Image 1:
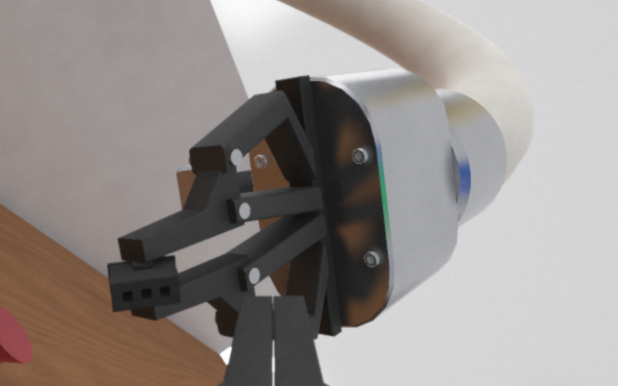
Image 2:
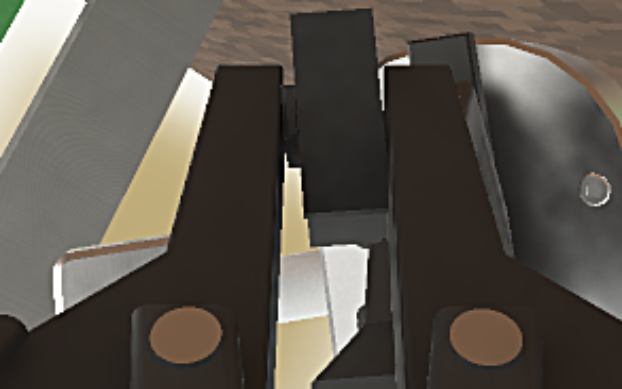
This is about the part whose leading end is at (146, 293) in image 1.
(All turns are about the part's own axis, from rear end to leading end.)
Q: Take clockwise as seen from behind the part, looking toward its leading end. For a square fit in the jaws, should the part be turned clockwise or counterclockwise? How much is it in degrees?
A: clockwise, 4°
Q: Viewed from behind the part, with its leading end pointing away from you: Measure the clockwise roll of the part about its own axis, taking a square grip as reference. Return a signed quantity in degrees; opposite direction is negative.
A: -4
